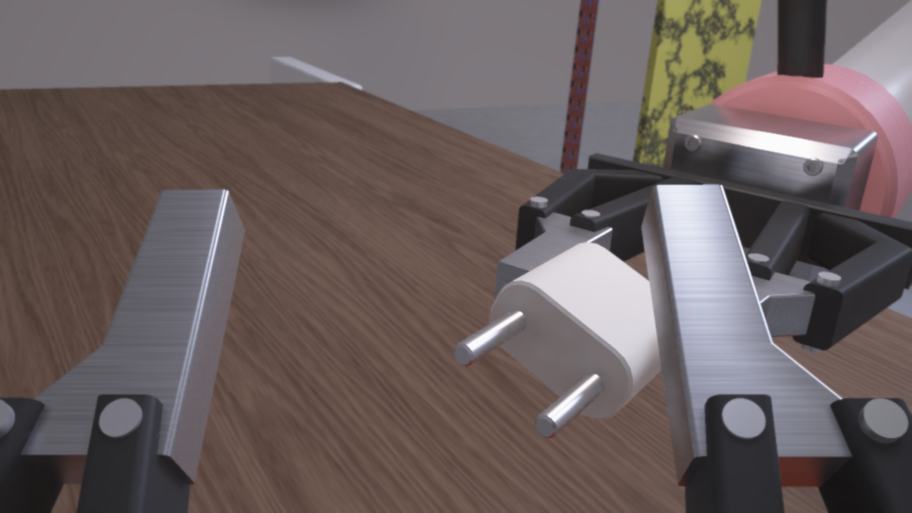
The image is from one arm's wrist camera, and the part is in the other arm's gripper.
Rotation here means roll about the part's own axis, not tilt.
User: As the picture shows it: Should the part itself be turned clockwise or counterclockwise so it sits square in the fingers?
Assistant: counterclockwise

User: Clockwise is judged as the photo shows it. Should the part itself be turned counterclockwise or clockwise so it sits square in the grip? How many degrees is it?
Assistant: counterclockwise, 22°

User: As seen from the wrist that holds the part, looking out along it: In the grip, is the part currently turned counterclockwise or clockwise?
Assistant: counterclockwise

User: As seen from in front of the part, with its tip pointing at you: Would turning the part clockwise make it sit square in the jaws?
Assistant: no
